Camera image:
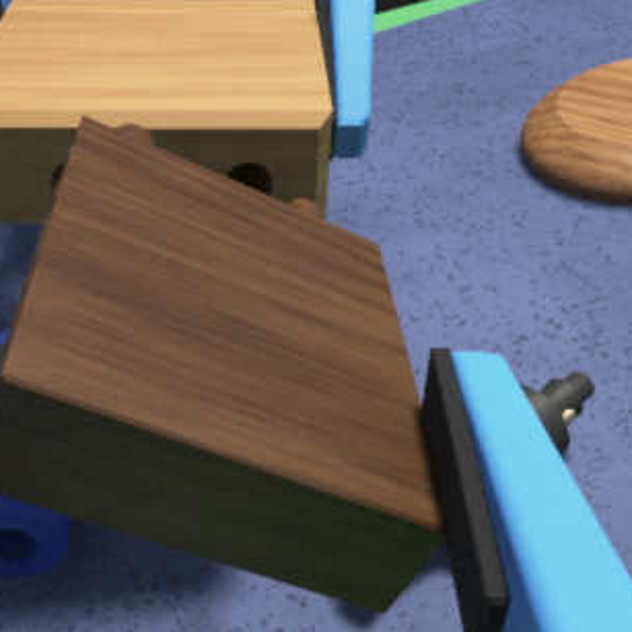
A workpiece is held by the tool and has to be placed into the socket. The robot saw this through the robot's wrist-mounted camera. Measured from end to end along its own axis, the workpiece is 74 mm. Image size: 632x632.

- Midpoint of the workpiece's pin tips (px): (218, 181)
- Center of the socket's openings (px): (161, 184)
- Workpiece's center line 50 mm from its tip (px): (216, 364)
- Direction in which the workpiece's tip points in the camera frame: [-0.02, -0.62, 0.79]
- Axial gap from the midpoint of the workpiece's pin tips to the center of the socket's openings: 7.0 mm
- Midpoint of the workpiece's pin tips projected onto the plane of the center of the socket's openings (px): (219, 161)
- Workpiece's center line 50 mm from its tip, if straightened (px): (208, 376)
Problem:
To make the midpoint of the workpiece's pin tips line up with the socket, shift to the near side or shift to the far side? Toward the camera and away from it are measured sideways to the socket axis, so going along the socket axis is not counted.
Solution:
Far side
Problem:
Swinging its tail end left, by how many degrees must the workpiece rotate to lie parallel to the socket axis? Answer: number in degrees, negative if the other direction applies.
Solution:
1
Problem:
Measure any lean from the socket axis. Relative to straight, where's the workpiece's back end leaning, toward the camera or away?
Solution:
It's leaning toward the camera.
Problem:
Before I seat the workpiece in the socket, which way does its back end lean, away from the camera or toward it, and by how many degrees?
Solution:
Toward the camera, by 2 degrees.
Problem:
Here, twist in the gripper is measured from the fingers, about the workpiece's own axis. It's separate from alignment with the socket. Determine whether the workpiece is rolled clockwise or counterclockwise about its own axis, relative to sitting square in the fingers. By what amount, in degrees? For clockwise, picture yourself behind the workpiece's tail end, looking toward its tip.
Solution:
Clockwise, 25°
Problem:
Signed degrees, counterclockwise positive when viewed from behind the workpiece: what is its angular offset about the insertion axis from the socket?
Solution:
-25
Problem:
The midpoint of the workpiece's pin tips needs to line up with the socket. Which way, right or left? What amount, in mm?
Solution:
Left, 8.9 mm
